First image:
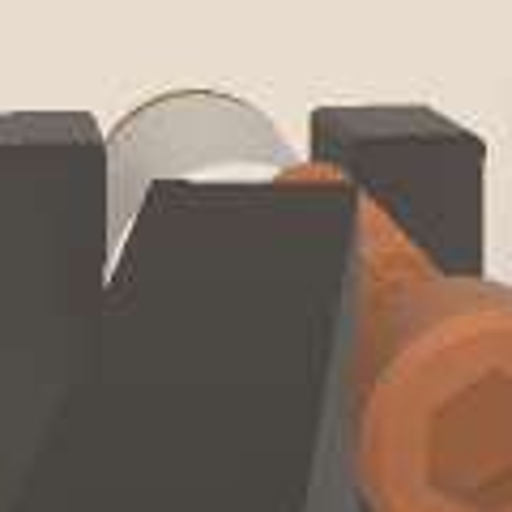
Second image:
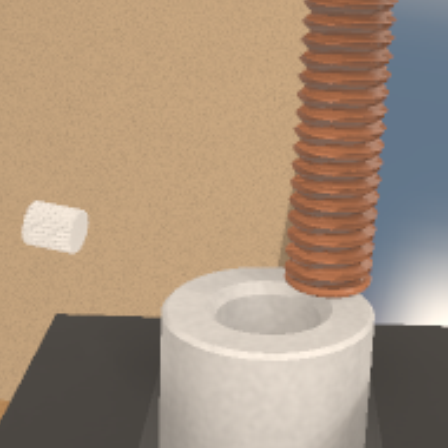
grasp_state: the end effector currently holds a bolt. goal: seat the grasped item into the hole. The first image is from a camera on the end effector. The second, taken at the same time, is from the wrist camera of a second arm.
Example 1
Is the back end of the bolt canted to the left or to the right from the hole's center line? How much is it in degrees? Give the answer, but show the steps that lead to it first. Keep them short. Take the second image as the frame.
Tip at [327, 281]
20 mm back along its center line: [345, 63]
If it were straight, that would be at [341, 63]
The difference has a component of 4.5 px to the right
At about 11.83 px/mm, that's 4.5 / 11.83 = 0.4 mm
Its back end leans asin(0.4 / 20) = 1° that way, so its tip points to the left
Answer: Right, 1°
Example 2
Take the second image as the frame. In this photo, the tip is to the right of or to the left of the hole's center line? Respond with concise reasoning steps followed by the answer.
Tip at [327, 281], hole at [269, 306]
Gap along the axis ≈ 0.2 mm
Pushed straight in, it lands at [327, 283]
Its miss has a component of 56.2 px to the right
Scale that way ≈ 11.51 px/mm
Offset = 56.2 / 11.51 = 4.9 mm
Answer: Right
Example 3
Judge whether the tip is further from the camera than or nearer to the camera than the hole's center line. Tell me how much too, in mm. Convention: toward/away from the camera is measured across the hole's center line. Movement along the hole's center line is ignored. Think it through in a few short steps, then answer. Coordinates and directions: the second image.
The second image: tip at [327, 281], hole at [269, 306]
The first image: tip at [308, 213], hole at [236, 286]
Let g be the gap along the axis, d the offset away from the second image's camera, and s the offset to the right in the second image
s ≈ 4.9 mm
In the second image it looks 2.4 mm out along the axis: 0.91 g + 0.42 d - 0.01 s = 2.4
In the first image it looks -2.6 mm out along the axis: 0.26 g - 0.87 d + 0.41 s = -2.6
Solving: g = 0.2 mm, d = 5.4 mm
Answer: Further, 5.4 mm
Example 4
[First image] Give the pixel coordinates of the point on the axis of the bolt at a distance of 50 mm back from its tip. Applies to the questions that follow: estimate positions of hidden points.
[467, 411]
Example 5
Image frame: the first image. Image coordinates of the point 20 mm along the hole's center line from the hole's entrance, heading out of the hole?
[269, 361]
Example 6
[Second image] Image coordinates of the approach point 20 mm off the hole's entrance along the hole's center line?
[280, 76]
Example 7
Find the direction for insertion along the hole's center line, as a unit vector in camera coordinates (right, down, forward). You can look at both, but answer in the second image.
[-0.08, 0.96, 0.28]
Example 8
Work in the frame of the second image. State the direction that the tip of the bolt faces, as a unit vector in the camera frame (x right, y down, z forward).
[-0.09, 0.96, 0.27]
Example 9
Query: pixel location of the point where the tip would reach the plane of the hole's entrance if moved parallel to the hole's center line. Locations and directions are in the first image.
[307, 213]
